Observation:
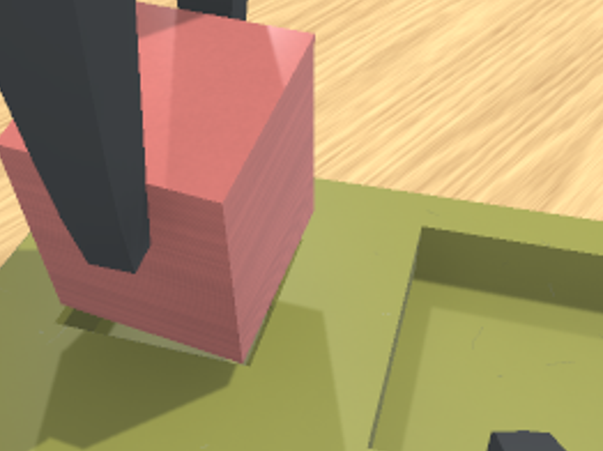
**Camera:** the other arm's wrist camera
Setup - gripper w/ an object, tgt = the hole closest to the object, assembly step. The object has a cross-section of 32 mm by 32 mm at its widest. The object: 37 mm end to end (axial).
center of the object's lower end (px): x=190, y=256
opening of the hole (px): x=184, y=279
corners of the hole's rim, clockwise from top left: x=135, y=213, x=296, y=241, x=245, y=361, x=62, y=320
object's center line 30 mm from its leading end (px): x=165, y=123
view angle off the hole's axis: 50°
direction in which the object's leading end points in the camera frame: [0.12, 0.60, 0.80]
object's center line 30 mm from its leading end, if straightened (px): x=180, y=92
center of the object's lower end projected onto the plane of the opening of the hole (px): x=192, y=297
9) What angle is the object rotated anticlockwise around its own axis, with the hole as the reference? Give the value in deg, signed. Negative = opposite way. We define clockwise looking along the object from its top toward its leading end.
-6
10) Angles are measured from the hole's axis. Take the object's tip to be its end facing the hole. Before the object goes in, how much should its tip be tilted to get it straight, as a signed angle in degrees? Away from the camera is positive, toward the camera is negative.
-14°
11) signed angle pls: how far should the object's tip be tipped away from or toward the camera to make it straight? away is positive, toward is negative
-14°
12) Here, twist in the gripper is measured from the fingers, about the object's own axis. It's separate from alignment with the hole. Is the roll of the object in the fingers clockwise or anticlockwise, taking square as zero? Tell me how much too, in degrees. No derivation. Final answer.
clockwise, 6°
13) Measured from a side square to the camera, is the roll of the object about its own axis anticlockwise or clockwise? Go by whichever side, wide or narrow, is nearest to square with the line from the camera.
clockwise
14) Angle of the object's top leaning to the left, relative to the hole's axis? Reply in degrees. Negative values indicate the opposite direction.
5
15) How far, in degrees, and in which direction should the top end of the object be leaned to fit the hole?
5° to the right
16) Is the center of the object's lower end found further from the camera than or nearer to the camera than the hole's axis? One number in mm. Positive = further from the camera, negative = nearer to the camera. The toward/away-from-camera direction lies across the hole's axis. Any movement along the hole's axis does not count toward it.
-4.9
